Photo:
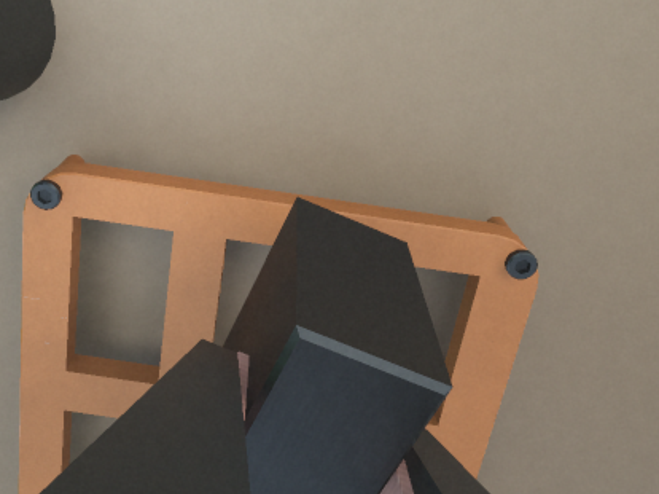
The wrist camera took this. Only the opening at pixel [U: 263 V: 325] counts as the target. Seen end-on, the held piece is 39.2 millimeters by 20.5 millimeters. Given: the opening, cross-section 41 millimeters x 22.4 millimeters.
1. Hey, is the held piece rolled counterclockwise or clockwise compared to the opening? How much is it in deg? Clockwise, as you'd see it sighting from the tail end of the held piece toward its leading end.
15.6° clockwise
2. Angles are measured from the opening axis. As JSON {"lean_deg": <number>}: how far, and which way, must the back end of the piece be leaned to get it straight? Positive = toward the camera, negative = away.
{"lean_deg": 1.9}
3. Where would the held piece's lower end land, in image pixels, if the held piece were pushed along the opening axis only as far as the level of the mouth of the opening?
(302, 241)
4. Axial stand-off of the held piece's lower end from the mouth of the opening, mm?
26.7 mm
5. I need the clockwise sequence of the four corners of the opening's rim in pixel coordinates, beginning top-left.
(226, 238), (327, 253), (298, 405), (205, 391)
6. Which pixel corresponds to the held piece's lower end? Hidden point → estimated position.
(304, 306)
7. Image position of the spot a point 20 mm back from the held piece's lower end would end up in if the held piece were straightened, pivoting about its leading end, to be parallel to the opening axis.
(305, 376)
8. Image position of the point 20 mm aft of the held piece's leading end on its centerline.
(304, 379)
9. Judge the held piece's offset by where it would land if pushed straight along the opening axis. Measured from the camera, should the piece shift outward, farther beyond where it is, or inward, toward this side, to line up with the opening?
Outward
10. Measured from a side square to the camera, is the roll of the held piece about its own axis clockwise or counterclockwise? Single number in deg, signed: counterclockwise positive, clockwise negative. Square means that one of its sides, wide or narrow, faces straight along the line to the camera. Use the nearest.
-25.2
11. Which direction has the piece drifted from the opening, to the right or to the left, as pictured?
It has drifted to the right.
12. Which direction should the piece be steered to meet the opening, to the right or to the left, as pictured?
It should be steered to the left.
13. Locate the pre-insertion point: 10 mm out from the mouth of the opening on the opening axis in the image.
(261, 351)
